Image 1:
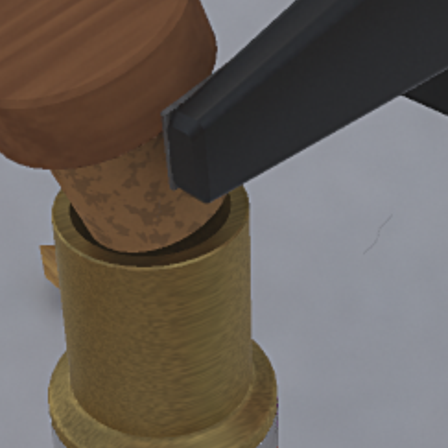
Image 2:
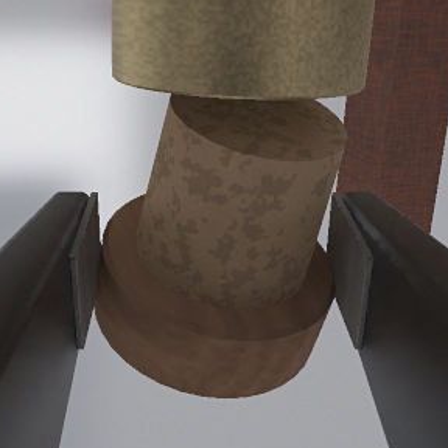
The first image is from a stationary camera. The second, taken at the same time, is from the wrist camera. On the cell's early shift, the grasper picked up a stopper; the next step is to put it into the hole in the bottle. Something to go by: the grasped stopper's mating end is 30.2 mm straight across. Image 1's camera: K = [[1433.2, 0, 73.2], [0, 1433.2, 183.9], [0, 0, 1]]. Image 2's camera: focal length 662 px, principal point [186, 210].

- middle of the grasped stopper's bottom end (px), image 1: [156, 195]
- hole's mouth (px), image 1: [149, 205]
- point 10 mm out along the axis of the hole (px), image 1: [146, 161]
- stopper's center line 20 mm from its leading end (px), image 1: [117, 116]
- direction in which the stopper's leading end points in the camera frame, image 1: [0.38, 0.70, 0.61]
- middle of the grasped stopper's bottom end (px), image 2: [259, 113]
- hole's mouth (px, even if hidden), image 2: [236, 80]
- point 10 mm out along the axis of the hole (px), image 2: [233, 145]
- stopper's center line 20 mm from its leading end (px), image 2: [230, 217]
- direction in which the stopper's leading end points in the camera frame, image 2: [0.18, -0.81, -0.56]
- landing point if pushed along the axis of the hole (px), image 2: [261, 79]
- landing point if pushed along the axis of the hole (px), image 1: [158, 217]
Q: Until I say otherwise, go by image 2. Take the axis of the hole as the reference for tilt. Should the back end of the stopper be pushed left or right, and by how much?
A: Right, 10°
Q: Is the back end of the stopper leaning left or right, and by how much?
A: Left, 10°
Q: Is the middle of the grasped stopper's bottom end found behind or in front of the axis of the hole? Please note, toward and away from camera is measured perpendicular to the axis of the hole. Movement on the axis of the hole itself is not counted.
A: behind
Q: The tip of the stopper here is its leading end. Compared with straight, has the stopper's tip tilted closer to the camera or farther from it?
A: Closer to the camera.
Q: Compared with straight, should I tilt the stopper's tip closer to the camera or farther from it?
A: Farther from the camera.
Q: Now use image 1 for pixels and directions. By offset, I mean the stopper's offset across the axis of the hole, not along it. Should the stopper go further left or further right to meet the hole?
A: left
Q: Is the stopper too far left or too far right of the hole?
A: right
